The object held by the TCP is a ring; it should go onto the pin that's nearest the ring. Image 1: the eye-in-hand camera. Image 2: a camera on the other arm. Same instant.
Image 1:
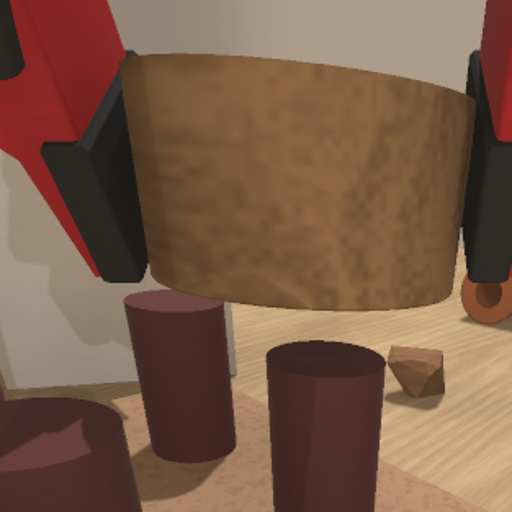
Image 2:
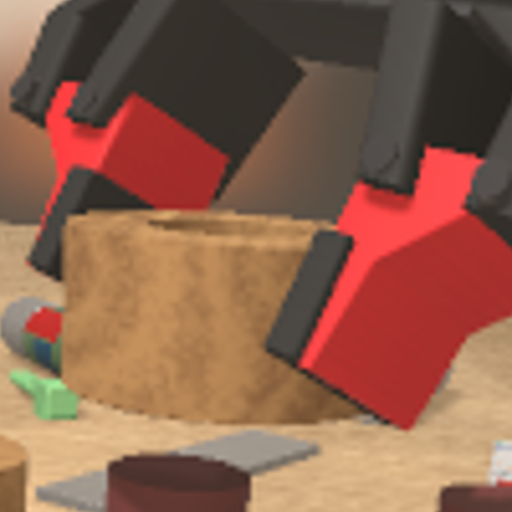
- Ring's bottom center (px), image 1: (307, 280)
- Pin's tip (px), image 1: (326, 357)
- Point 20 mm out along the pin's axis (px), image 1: (328, 207)
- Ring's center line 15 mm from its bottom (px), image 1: (306, 146)
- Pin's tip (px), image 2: (179, 471)
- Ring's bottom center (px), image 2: (219, 386)
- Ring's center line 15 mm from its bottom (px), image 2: (226, 269)
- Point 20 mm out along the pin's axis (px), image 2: (191, 318)
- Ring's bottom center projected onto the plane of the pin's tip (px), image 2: (212, 474)
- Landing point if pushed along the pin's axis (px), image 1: (307, 363)

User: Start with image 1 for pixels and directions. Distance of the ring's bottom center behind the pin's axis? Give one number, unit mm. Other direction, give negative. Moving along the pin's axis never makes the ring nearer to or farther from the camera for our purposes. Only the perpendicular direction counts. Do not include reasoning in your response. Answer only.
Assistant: -3.1

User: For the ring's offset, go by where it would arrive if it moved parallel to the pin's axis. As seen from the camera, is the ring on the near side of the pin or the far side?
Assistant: near

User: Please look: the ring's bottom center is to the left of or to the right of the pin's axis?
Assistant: Left

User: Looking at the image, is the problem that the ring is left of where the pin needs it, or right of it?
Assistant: It's left of it.

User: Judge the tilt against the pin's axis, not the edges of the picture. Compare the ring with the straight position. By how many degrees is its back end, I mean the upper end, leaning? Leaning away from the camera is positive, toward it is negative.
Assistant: +2°

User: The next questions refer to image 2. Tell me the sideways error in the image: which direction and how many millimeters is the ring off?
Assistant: Right, 4.2 mm
